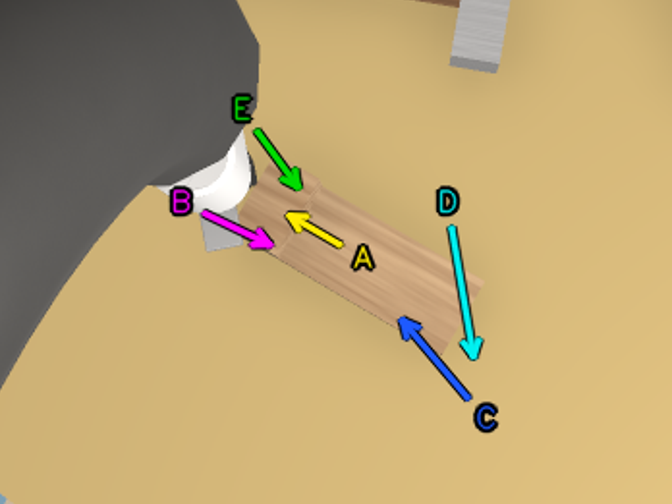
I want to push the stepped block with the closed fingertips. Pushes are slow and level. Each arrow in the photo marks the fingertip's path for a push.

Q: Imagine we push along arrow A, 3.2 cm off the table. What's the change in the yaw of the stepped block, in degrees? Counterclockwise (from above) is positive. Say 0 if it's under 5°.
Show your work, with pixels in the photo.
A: The push goes from (339, 244) to (289, 215).
In the photo, it goes mostly left.
The center of mass is at (338, 244).
The push's line passes through the center of mass.
Pushing left, through the center of mass, slides it with almost no turn.
Answer: 0
